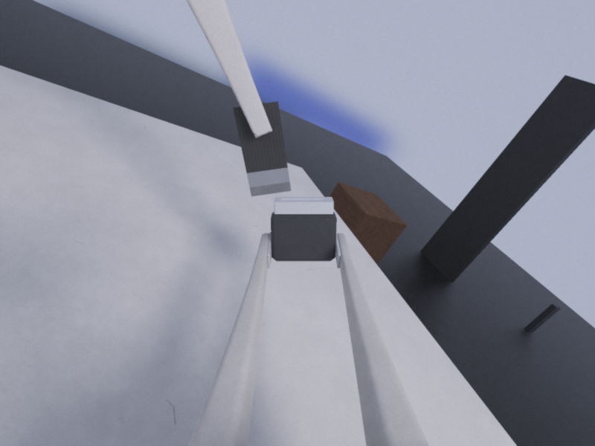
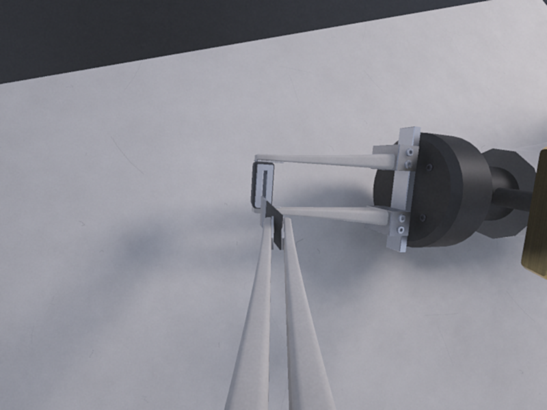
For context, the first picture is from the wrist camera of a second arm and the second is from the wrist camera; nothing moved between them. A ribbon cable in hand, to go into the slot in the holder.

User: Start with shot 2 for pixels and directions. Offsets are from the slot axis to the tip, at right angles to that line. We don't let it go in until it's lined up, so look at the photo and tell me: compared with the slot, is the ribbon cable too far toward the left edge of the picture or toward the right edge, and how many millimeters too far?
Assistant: Toward the left edge, 2.0 mm
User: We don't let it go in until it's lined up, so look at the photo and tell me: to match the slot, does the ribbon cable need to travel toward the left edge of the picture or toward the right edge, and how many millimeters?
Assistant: Toward the right edge, 2.0 mm
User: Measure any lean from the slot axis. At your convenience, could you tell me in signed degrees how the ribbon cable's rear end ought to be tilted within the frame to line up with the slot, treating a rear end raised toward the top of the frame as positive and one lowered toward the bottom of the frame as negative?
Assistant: +8°
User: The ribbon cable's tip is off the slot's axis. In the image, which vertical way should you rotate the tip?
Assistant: Down
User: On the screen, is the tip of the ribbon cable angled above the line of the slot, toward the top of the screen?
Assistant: Yes
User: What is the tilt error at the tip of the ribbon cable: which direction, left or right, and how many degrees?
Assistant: Left, 10°
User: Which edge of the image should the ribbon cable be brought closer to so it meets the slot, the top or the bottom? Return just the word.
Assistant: top
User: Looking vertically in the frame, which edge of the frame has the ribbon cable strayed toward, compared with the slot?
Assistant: The bottom edge
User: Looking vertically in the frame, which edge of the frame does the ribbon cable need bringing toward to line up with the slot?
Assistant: The top edge
